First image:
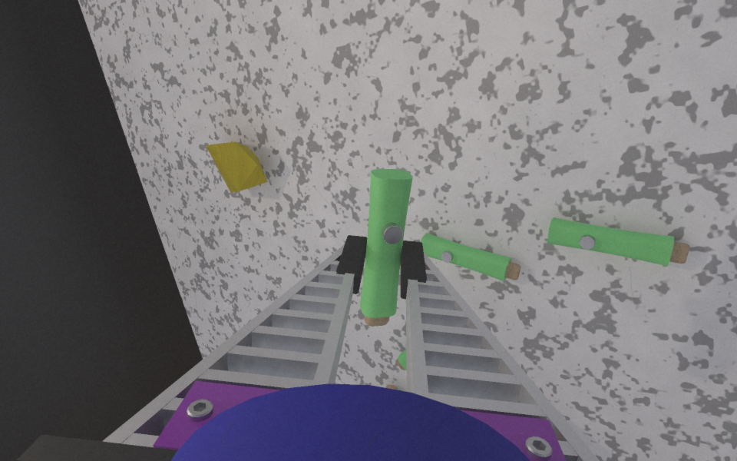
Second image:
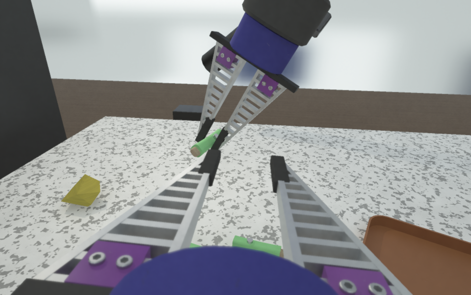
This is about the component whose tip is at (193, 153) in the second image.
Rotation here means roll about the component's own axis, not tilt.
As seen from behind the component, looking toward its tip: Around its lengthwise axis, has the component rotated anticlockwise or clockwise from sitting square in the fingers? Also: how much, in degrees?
18° anticlockwise
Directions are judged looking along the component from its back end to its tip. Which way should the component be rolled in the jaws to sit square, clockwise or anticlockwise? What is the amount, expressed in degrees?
18° clockwise
